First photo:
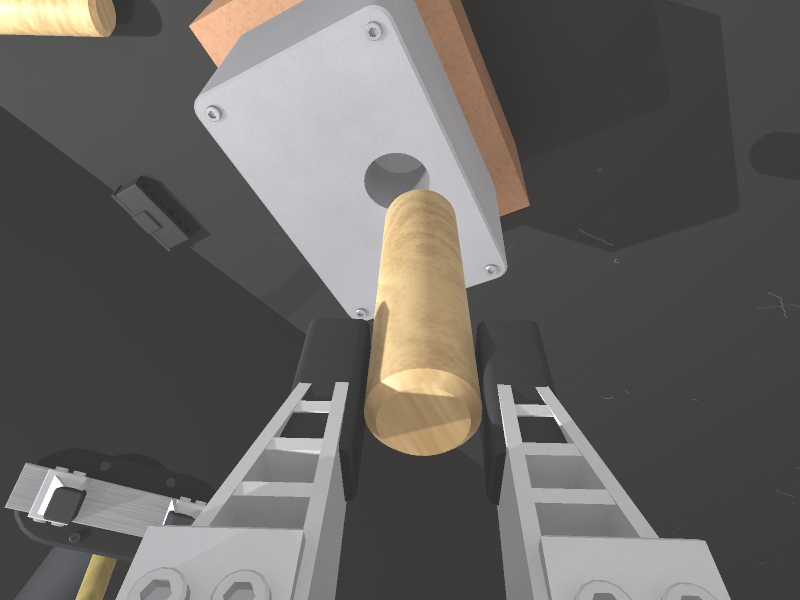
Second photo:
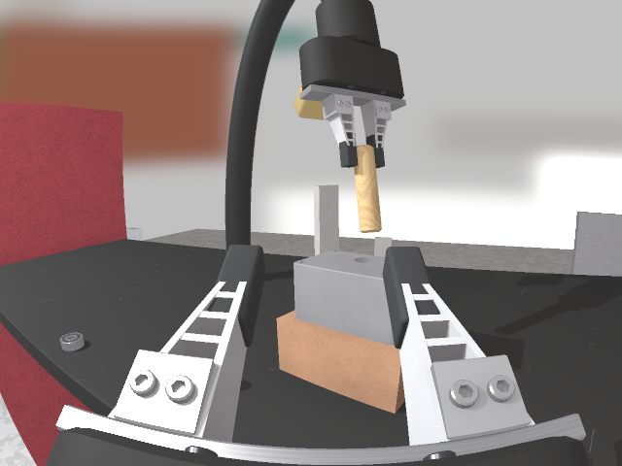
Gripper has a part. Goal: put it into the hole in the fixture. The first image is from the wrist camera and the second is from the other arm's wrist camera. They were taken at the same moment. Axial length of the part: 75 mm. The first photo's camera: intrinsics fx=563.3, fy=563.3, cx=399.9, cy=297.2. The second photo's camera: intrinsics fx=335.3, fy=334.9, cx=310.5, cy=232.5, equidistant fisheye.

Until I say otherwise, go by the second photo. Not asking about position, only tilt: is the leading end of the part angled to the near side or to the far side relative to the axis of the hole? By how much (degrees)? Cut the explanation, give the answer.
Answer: Near side, 9°

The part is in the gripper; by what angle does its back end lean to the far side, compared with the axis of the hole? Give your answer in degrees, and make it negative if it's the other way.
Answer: +9

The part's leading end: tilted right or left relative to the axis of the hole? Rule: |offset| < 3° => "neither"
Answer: Right

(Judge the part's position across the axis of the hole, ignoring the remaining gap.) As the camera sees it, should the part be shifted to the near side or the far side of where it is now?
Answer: the near side

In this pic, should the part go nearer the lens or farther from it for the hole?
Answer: Nearer
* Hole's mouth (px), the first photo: x=397, y=182
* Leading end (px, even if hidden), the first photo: x=420, y=219
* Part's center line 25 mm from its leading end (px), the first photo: x=421, y=266
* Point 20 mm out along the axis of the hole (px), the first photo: x=394, y=221
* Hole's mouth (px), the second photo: x=365, y=260
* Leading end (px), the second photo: x=371, y=232
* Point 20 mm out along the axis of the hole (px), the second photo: x=365, y=236
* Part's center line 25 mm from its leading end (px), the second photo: x=368, y=203
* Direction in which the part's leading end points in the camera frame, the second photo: [0.08, 1.00, -0.01]
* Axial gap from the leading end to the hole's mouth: 22.7 mm
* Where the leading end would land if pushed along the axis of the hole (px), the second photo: x=370, y=258
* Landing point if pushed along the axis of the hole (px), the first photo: x=421, y=175

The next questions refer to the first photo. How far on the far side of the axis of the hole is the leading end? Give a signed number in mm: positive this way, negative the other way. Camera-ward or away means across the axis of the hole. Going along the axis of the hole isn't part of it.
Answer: -2.9

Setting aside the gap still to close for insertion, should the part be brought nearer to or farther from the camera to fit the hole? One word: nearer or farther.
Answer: farther
